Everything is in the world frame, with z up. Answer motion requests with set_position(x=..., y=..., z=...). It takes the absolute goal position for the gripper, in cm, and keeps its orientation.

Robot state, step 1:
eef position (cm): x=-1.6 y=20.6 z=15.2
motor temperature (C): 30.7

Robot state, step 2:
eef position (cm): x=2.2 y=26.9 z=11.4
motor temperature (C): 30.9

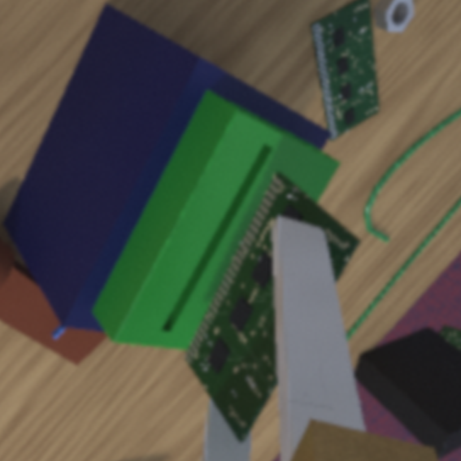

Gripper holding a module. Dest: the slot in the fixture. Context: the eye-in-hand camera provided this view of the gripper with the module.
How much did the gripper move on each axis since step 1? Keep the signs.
x=3.8 y=6.3 z=-3.8
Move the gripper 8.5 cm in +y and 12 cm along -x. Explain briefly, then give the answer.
Now at x=2.2 y=26.9 z=11.4
Move by x=-12.0 y=8.5 z=0.0
x: 2.2 - 12.0 = -9.8
y: 26.9 + 8.5 = 35.4
z: 11.4 + 0.0 = 11.4
Answer: set_position(x=-9.8, y=35.4, z=11.4)
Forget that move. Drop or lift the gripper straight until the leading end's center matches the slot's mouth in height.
set_position(x=2.2, y=26.9, z=10.0)
